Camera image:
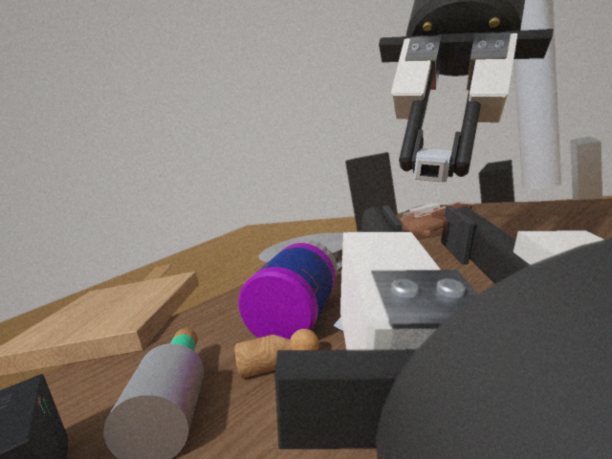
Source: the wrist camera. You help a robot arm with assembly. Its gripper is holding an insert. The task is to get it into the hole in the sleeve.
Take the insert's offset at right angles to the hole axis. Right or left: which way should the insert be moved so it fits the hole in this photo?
left

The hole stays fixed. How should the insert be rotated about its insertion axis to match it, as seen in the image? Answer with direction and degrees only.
clockwise 7.9 degrees

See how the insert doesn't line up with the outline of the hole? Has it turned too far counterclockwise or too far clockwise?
counterclockwise

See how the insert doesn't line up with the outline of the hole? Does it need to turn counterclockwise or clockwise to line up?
clockwise

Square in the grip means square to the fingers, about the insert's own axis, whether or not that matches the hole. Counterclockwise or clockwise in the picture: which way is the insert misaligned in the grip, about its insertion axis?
counterclockwise

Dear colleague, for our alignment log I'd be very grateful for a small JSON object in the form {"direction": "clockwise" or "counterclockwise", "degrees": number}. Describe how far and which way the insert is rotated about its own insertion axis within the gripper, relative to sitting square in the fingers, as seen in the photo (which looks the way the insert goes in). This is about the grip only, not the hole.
{"direction": "counterclockwise", "degrees": 9.8}

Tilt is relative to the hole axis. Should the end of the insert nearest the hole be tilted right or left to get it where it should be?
left

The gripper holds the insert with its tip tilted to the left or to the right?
The tip is tilted to the right.

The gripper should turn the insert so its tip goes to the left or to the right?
So the tip goes to the left.

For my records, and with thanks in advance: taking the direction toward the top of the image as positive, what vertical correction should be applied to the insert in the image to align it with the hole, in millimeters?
+6.9 mm
